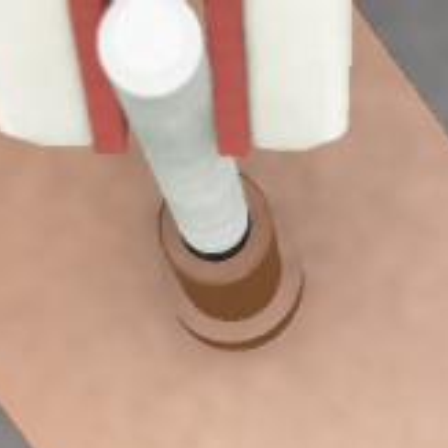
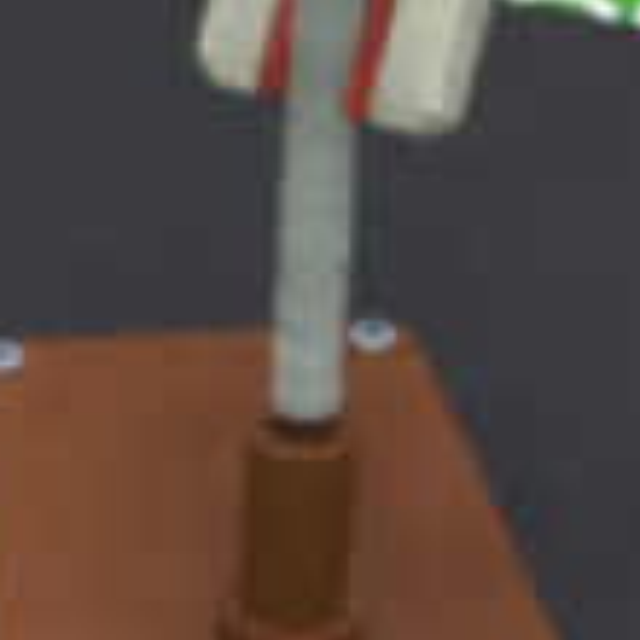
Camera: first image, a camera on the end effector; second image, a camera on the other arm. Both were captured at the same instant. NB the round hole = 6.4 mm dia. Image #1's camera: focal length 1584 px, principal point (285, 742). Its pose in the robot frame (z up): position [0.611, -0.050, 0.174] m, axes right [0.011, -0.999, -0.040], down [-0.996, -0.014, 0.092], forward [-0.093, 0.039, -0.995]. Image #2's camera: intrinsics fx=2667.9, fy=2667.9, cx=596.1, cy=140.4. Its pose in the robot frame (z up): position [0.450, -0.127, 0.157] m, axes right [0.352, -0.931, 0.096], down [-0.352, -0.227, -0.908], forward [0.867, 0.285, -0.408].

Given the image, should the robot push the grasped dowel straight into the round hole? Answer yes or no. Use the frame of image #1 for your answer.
Yes. It's lined up and straight, so slide it straight in.
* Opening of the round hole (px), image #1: (214, 224)
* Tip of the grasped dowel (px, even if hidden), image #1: (213, 219)
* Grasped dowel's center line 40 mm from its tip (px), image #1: (158, 66)
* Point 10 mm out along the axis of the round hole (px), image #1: (204, 196)
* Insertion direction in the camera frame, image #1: [0.04, -0.09, 0.99]
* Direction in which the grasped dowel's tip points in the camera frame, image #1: [0.04, -0.09, 0.99]
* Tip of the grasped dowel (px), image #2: (304, 410)
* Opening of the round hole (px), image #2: (302, 426)
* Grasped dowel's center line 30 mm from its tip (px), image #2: (322, 110)
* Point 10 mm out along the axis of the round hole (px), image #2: (308, 330)
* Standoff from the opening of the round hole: 2 mm
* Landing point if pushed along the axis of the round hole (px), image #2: (303, 426)
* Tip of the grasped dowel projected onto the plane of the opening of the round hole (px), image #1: (215, 224)
